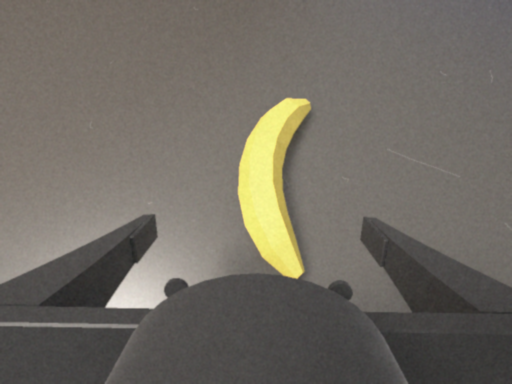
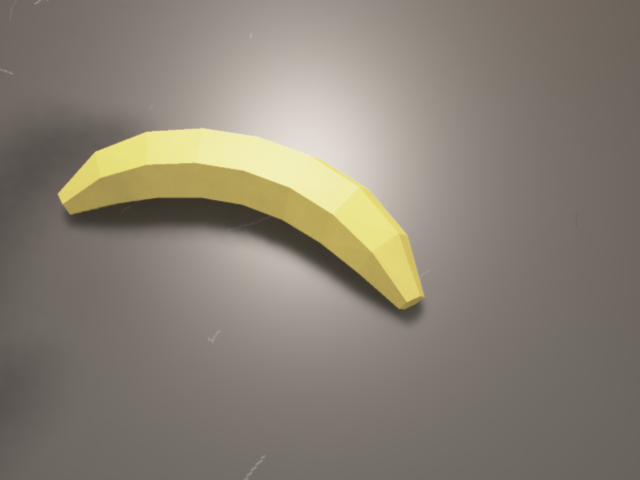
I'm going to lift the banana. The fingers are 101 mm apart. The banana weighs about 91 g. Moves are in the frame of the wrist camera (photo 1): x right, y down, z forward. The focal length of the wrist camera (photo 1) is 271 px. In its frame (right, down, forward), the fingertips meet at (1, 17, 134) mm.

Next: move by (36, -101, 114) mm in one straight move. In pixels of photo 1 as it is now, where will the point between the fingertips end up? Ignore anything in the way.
(297, 100)

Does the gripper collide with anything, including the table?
No.
